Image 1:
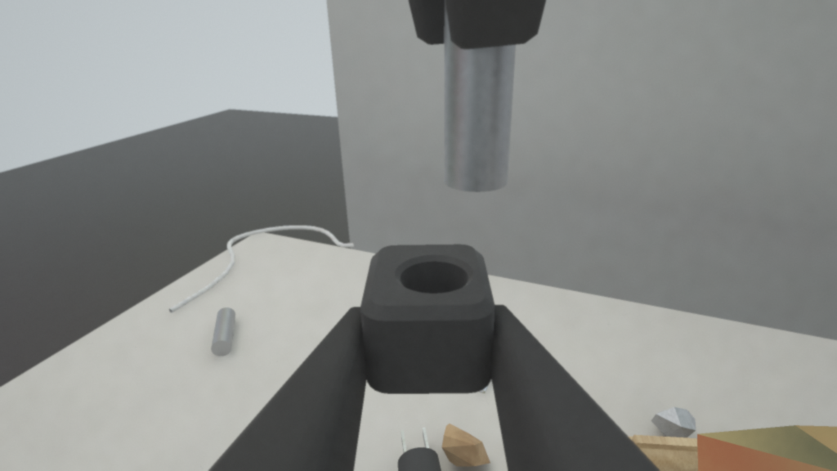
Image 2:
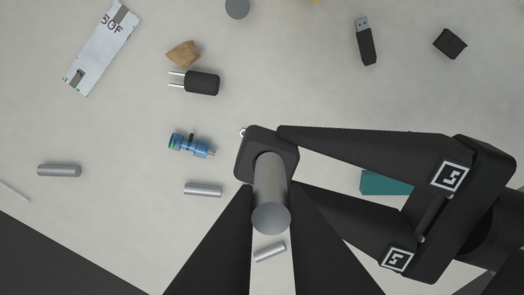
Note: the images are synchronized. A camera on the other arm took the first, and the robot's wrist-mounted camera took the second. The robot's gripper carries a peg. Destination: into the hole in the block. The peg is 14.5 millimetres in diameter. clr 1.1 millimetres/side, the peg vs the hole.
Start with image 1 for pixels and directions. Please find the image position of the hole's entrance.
(434, 272)
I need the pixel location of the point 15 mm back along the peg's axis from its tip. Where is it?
(477, 115)
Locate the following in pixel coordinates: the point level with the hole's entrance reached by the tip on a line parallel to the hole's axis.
(473, 267)
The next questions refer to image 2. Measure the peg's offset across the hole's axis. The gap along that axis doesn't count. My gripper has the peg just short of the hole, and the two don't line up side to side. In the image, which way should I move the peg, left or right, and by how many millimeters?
Left, 0.8 mm
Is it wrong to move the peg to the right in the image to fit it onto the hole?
Yes
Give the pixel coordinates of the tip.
(269, 165)
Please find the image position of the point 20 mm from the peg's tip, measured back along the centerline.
(270, 184)
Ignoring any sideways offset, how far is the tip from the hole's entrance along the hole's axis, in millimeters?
22.3 mm
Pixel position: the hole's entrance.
(268, 164)
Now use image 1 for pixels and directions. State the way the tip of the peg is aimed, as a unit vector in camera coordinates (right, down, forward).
[0.02, 0.91, 0.41]
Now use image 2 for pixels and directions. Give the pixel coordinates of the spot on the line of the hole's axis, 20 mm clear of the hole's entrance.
(268, 181)
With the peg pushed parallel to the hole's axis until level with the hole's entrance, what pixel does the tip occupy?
(269, 148)
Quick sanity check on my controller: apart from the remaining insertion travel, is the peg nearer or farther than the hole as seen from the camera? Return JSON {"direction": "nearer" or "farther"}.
{"direction": "nearer"}
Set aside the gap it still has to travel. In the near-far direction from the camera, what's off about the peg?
It's too near the camera.
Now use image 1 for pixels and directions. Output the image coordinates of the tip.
(475, 181)
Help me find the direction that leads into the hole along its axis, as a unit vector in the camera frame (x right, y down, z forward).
[0.02, 0.91, 0.41]
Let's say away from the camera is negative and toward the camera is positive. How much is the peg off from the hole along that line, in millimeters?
-3.2 mm
